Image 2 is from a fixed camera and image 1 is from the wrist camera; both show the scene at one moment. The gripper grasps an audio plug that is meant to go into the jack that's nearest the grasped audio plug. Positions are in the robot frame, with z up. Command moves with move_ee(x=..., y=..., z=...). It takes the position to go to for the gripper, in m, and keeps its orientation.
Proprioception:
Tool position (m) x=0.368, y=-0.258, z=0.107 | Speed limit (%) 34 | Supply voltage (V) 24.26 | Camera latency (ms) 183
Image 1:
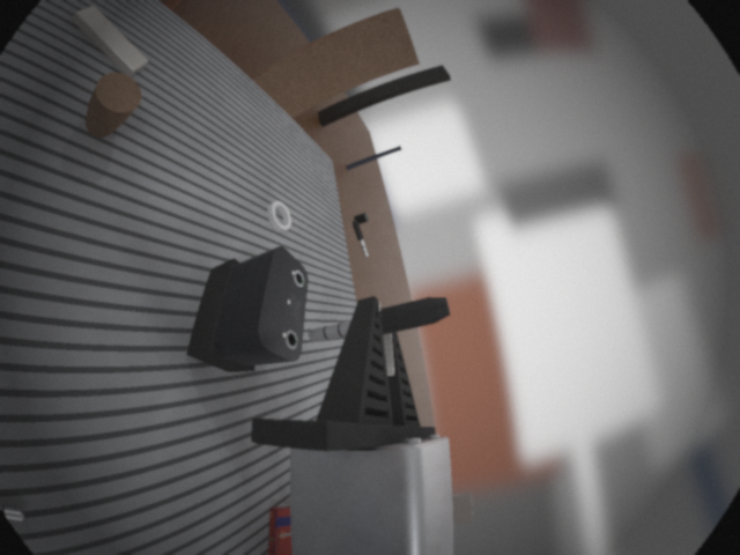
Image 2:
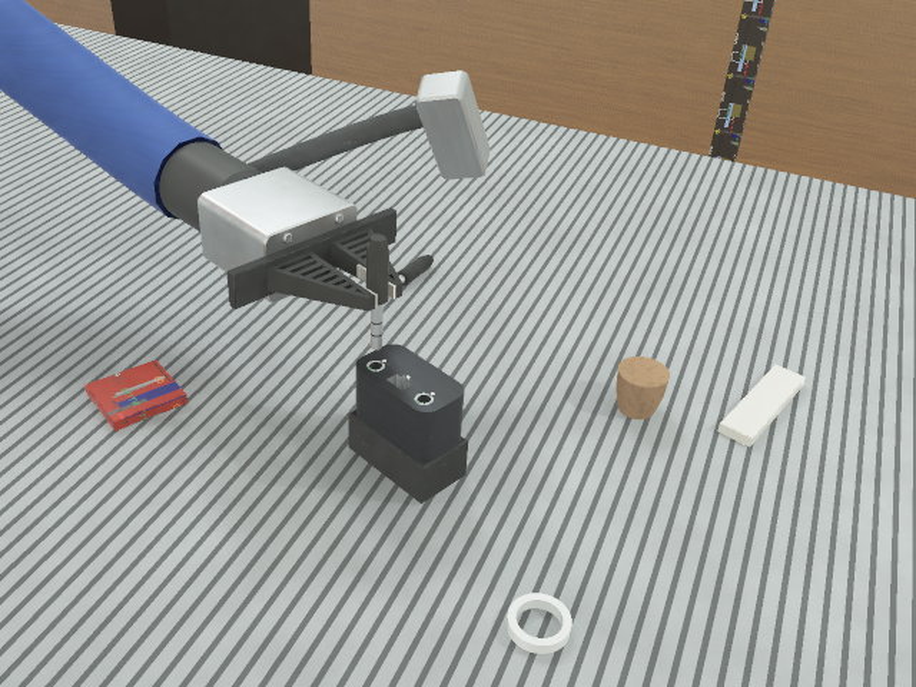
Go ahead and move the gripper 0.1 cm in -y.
move_ee(x=0.368, y=-0.259, z=0.107)
